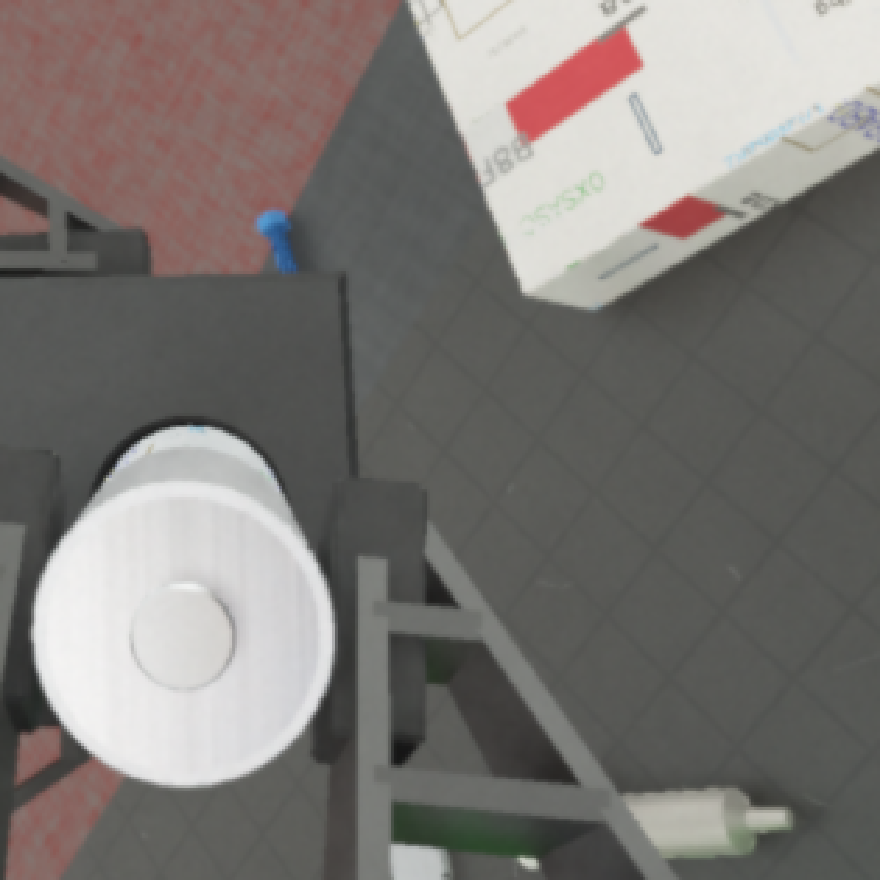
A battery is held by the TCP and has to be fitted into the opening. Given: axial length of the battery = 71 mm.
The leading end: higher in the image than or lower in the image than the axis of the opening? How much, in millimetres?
lower, 0.2 mm
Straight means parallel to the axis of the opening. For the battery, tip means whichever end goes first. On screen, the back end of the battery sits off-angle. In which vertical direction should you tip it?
Up
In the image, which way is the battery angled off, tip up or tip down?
Tip up
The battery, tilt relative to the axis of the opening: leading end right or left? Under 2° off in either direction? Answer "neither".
right
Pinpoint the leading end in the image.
(192, 518)
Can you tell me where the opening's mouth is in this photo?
(189, 517)
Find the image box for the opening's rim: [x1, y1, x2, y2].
[93, 421, 284, 616]
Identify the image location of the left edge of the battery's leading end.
(101, 517)
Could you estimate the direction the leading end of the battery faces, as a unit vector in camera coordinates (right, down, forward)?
[0.07, 0.05, 1.00]
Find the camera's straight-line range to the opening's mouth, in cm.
18.1 cm
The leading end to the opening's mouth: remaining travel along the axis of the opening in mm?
Unclear when looking along the axis: probably 0 to 12 mm. A side view would settle it.
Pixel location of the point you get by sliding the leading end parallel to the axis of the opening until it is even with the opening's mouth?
(189, 519)
